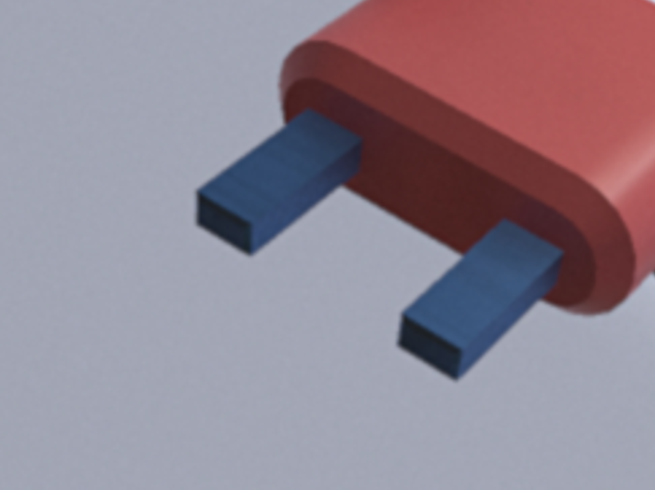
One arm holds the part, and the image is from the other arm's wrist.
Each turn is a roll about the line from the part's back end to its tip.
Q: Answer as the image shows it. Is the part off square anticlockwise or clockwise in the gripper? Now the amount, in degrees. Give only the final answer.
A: anticlockwise, 26°
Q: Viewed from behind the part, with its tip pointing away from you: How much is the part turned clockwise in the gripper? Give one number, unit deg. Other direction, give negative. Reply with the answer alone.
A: 26
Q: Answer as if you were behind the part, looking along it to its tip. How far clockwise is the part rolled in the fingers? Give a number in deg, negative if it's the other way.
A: 26
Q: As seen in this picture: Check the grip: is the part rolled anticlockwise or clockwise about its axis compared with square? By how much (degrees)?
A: anticlockwise, 26°
